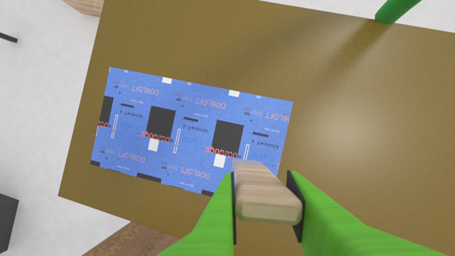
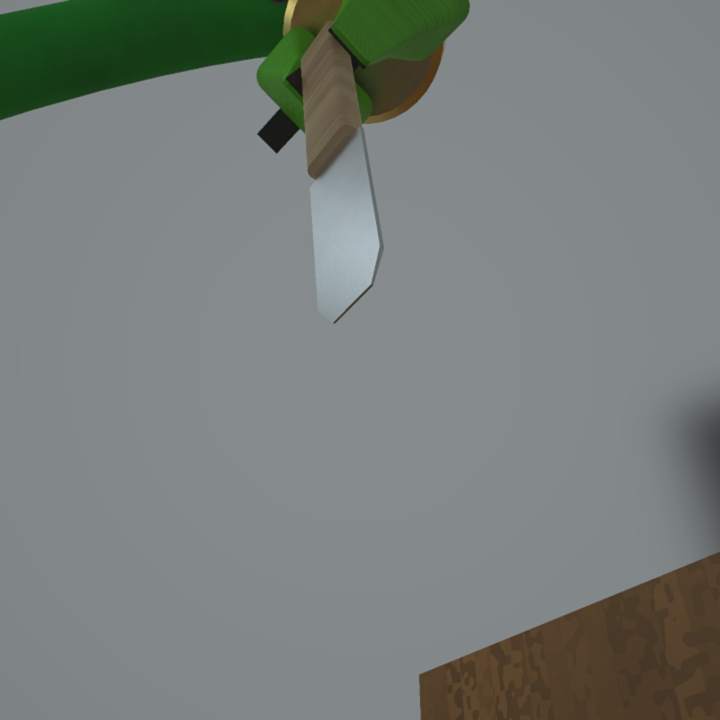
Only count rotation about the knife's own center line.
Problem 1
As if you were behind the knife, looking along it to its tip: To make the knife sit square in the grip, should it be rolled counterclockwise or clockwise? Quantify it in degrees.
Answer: counterclockwise, 6°
